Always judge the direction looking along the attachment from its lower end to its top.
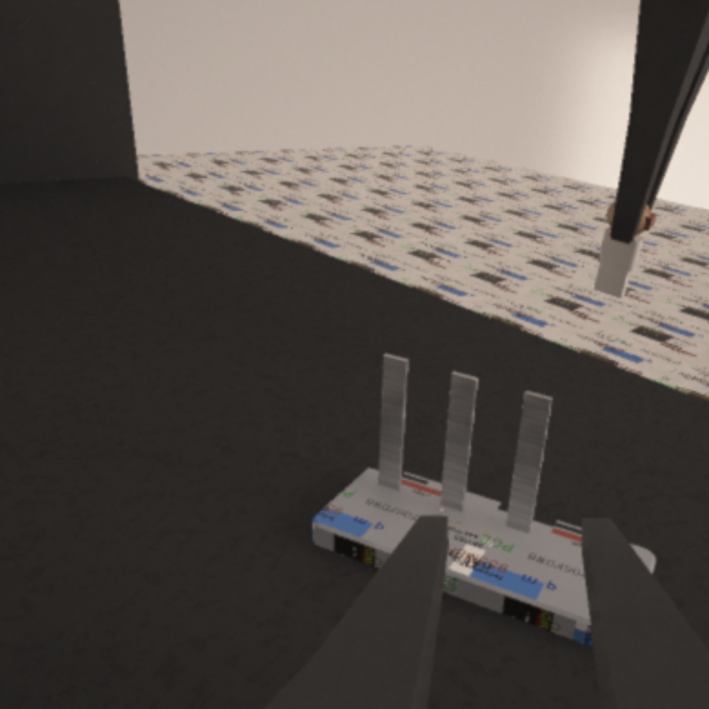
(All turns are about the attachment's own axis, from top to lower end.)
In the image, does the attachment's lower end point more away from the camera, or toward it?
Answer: Away
